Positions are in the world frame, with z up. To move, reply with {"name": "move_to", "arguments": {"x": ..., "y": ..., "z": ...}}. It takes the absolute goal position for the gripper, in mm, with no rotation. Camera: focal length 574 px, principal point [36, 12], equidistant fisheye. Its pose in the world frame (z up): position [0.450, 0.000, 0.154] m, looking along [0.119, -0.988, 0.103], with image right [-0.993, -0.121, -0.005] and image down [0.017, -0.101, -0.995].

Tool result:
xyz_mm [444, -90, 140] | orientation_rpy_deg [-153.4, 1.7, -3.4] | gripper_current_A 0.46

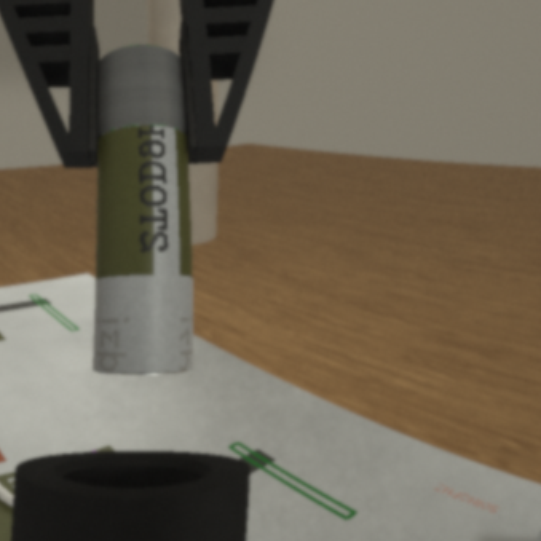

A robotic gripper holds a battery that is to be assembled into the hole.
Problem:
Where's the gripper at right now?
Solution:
[444, -90, 140]
